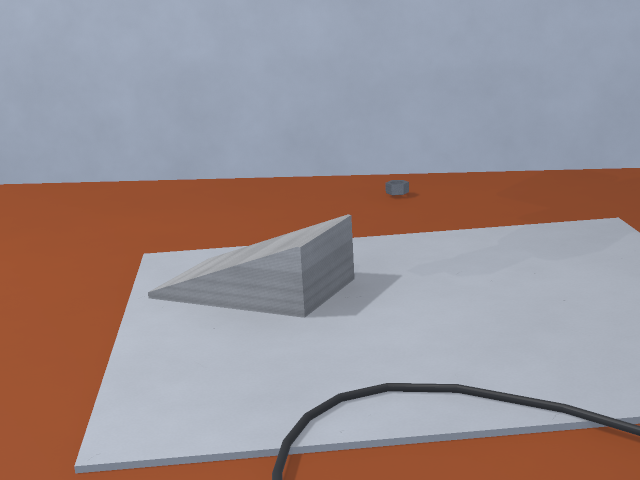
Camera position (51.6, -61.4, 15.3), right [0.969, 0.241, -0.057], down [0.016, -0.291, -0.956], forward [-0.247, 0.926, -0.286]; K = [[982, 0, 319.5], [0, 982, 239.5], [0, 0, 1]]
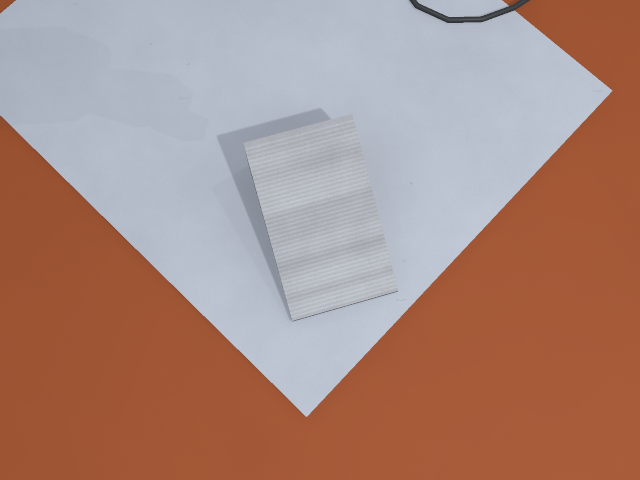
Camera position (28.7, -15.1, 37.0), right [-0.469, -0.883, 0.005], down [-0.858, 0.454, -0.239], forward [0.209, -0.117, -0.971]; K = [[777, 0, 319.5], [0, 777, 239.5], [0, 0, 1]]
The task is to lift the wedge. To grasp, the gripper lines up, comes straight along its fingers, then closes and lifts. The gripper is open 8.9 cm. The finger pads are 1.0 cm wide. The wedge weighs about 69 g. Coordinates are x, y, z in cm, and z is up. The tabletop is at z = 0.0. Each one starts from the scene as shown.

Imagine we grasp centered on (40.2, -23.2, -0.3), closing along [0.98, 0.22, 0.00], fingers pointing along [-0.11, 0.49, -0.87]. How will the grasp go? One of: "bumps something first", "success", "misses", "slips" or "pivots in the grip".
bumps something first

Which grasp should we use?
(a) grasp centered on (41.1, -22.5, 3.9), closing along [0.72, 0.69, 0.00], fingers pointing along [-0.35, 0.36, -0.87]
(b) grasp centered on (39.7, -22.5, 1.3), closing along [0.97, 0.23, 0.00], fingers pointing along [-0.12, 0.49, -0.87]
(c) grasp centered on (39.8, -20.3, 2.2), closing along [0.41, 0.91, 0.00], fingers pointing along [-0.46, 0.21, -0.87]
(c)

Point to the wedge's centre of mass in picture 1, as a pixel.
(272, 268)
